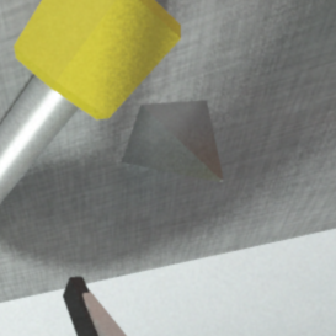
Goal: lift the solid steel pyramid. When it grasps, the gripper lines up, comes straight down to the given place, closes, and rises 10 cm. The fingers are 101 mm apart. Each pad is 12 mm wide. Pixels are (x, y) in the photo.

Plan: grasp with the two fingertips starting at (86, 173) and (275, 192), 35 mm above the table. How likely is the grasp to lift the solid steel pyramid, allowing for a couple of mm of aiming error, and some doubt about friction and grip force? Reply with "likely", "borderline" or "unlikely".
borderline
